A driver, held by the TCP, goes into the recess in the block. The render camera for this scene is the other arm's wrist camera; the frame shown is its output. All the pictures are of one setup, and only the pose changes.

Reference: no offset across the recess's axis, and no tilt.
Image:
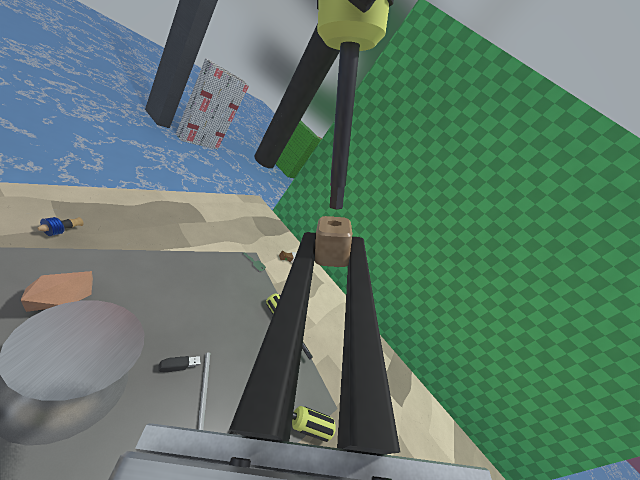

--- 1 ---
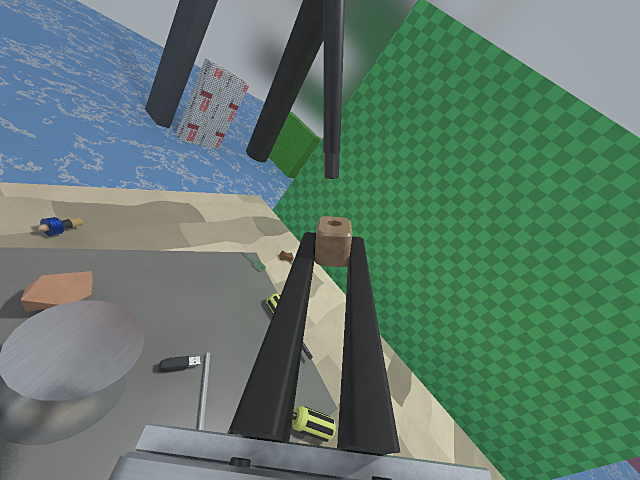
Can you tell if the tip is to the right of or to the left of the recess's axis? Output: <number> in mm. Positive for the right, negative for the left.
-3

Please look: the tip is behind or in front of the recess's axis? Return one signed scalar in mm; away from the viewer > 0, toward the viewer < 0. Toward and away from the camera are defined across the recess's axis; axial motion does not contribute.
-2
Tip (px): (331, 177)

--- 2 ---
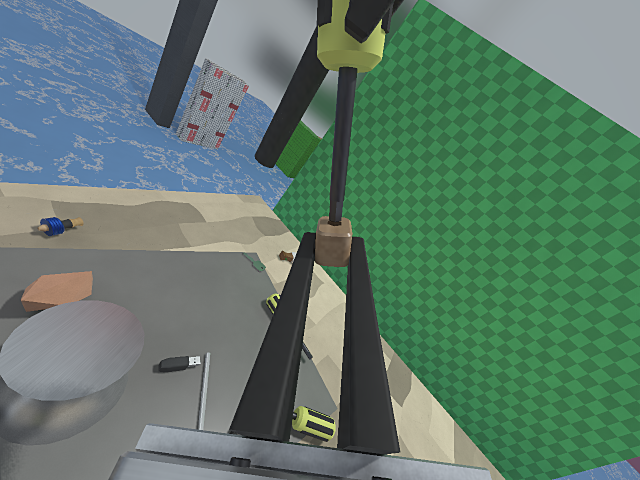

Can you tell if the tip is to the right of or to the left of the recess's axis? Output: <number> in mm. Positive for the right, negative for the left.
0

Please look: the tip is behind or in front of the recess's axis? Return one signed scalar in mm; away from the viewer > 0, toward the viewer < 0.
2
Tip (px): (334, 220)

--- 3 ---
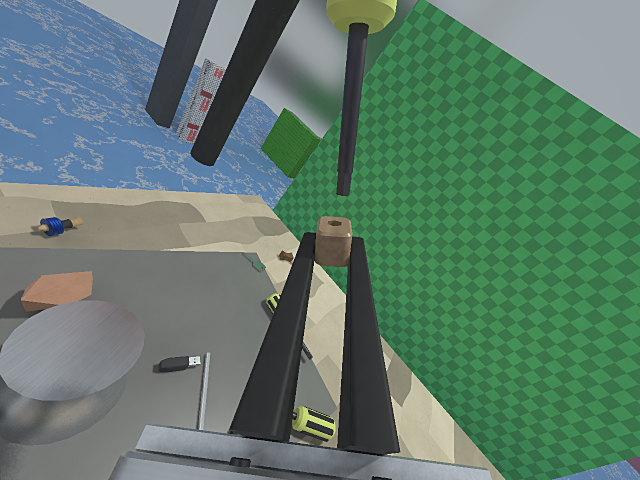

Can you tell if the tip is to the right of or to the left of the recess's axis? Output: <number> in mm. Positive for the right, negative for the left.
2

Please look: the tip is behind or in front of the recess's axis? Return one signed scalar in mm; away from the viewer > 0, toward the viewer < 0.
2
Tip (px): (342, 194)

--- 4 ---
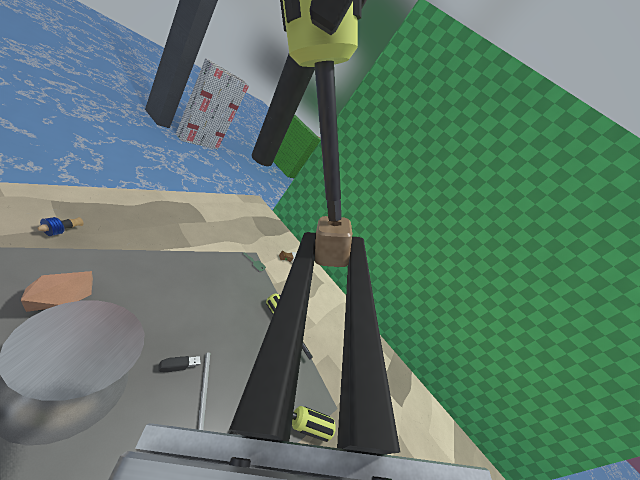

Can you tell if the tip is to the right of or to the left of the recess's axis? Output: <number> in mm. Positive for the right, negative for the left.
0

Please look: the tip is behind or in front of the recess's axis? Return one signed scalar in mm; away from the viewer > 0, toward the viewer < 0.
0
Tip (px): (334, 219)

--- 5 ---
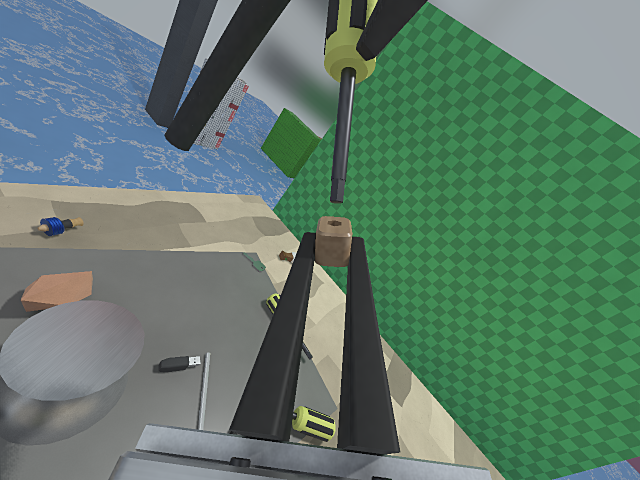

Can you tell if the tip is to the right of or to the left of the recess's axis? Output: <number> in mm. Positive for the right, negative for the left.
0

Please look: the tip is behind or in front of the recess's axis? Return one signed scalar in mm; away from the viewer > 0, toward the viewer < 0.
0
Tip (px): (336, 202)

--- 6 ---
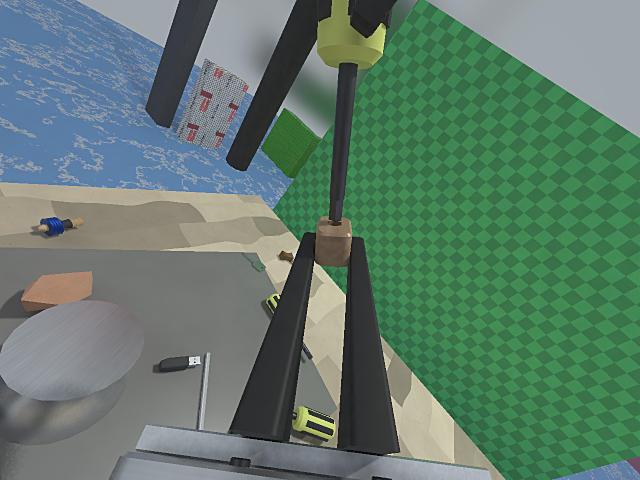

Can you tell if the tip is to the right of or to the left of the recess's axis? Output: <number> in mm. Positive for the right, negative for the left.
0

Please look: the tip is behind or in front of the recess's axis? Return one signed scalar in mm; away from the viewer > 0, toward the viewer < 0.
0
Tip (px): (334, 219)

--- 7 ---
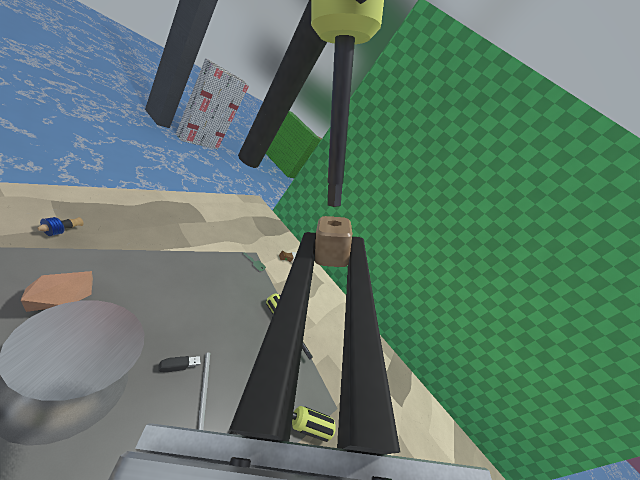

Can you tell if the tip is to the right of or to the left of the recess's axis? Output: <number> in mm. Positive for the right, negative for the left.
-1

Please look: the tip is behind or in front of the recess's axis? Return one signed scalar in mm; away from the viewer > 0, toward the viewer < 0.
-1
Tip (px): (333, 204)
